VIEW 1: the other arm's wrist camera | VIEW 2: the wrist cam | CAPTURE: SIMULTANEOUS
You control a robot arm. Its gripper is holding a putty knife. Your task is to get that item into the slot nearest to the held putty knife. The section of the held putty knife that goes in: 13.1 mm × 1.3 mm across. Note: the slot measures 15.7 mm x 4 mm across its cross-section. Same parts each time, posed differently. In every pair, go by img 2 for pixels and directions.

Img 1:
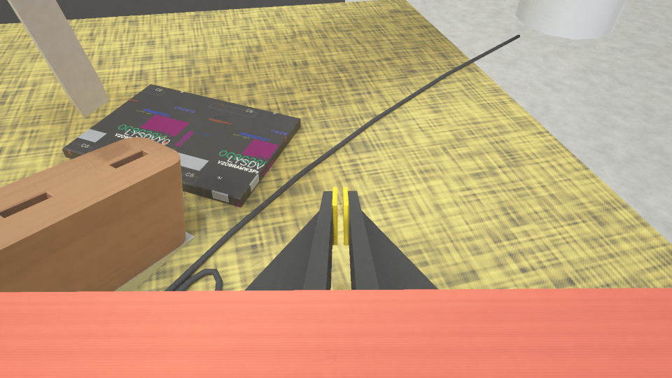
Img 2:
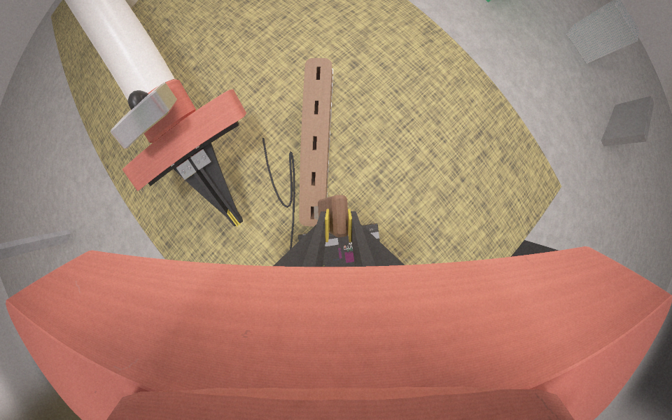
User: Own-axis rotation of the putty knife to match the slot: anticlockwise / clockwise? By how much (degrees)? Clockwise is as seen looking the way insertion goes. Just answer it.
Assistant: clockwise, 5°
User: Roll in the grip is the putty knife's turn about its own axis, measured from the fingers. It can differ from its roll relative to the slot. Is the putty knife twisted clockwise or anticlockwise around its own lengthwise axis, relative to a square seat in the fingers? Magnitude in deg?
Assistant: anticlockwise, 3°
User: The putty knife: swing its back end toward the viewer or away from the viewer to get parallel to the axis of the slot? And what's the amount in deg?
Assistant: away, 18°
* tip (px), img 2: (314, 212)
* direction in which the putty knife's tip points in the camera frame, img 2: [-0.19, -0.01, 0.98]

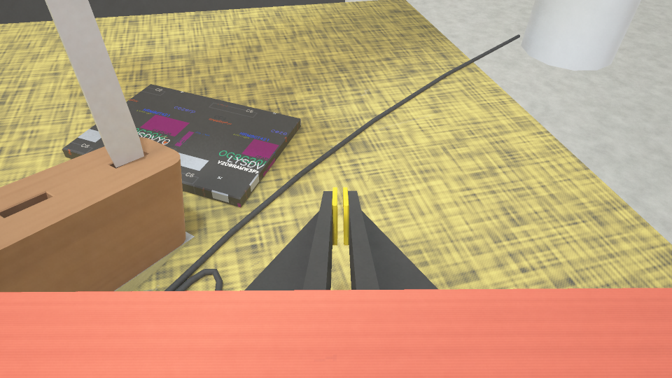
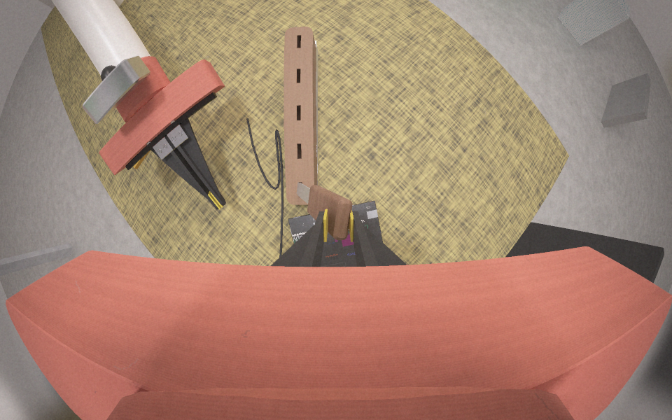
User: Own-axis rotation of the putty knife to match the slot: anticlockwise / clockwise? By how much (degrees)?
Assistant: anticlockwise, 10°
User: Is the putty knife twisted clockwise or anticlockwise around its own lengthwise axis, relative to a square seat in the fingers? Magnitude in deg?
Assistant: clockwise, 9°
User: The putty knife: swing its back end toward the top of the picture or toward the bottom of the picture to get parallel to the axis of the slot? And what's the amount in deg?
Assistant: down, 1°
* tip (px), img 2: (297, 187)
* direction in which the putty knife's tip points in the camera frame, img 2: [-0.33, -0.21, 0.92]
